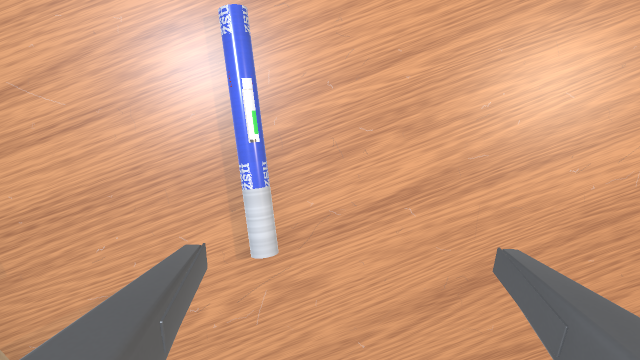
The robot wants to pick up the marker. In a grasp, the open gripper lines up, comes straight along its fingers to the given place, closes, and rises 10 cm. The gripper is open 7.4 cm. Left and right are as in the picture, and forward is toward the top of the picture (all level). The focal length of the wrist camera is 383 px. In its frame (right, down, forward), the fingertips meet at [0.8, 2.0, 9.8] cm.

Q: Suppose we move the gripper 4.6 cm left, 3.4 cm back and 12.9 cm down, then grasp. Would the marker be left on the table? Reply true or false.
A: false
